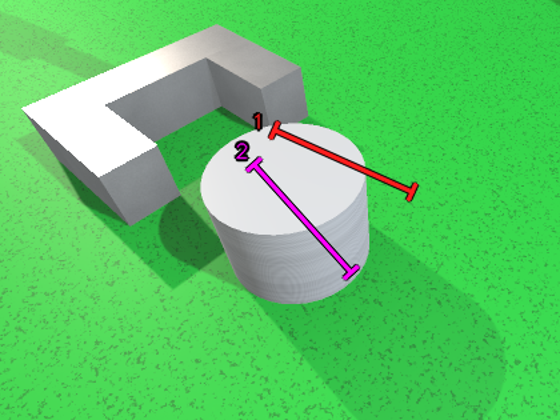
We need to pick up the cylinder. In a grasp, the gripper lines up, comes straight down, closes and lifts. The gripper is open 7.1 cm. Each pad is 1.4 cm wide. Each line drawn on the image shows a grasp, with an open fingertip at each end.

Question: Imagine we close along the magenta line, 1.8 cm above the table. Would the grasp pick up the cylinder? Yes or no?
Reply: Yes
